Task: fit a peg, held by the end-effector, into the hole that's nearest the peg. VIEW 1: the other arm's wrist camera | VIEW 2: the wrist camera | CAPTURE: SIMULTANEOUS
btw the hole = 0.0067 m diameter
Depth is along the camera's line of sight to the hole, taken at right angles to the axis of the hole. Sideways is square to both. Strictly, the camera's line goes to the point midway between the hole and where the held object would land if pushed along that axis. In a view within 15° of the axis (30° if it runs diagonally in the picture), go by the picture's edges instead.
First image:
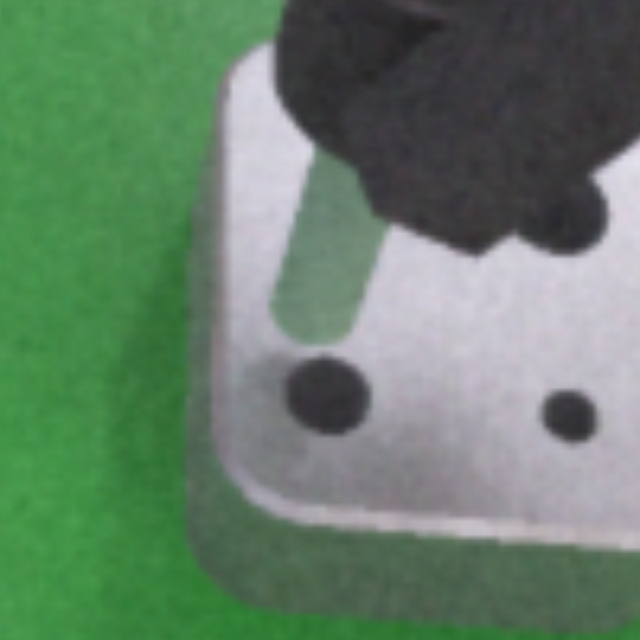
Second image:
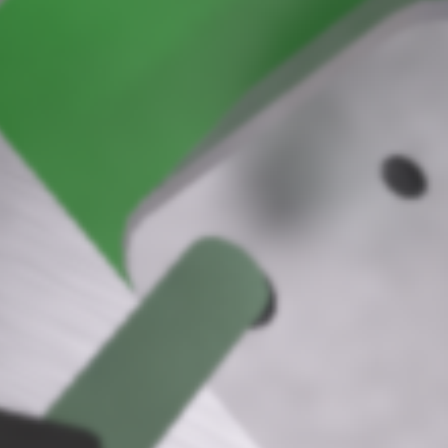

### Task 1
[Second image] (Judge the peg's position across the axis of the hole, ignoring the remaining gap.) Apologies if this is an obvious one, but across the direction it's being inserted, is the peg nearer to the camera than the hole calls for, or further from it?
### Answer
nearer
